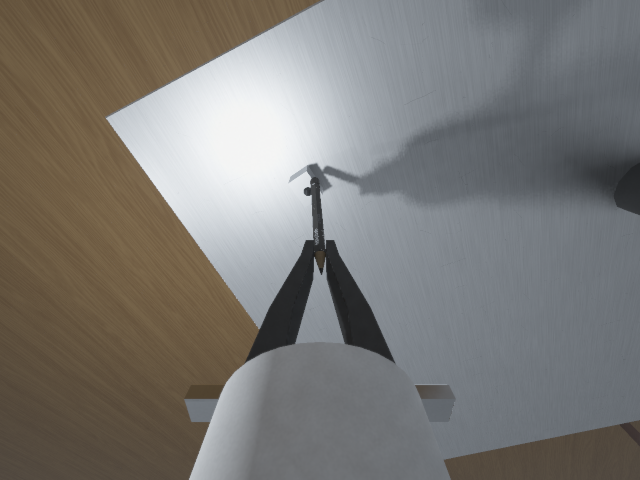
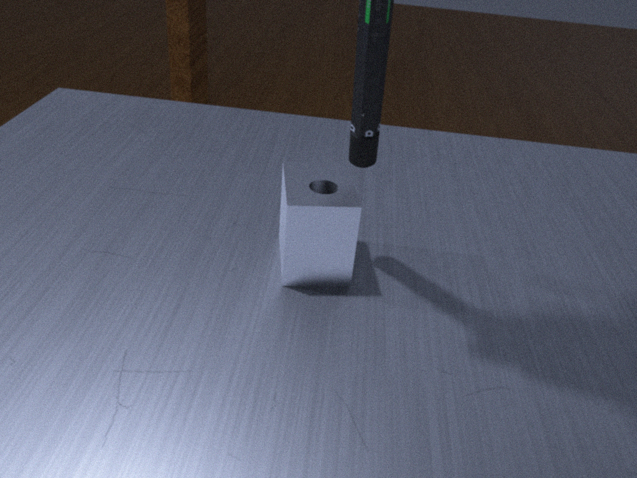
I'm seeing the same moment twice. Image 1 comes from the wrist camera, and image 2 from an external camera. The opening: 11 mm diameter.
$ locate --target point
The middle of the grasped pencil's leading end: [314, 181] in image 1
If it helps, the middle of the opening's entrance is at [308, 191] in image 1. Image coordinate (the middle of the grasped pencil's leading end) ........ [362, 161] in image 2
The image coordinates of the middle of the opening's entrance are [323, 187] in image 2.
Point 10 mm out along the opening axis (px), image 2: [326, 162]
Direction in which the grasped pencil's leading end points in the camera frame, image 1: [-0.05, -0.64, 0.77]

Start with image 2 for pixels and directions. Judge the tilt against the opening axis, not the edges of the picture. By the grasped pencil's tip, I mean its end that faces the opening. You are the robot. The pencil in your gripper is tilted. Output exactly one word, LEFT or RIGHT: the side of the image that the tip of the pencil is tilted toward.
RIGHT

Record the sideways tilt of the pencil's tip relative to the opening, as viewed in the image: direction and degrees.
Right, 3°
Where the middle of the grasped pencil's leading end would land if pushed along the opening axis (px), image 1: [314, 179]

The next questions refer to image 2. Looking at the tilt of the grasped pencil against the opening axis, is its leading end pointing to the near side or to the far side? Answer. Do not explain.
Far side

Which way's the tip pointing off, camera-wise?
Away from the camera.

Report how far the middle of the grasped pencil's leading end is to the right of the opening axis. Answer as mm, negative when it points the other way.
13.0
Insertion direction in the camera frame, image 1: [-0.01, -0.46, 0.89]
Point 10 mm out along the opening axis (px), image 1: [307, 194]
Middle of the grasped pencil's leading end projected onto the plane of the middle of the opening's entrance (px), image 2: [359, 178]
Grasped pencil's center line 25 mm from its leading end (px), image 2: [367, 102]
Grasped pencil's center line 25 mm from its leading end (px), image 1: [315, 192]
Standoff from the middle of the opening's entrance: 7.4 mm

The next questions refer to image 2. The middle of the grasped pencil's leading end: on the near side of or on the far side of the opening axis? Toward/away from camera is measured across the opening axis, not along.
Far side

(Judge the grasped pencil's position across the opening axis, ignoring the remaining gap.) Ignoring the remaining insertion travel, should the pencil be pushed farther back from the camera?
No.

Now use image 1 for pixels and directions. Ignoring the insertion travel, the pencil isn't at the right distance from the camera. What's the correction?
Move it farther from the camera.
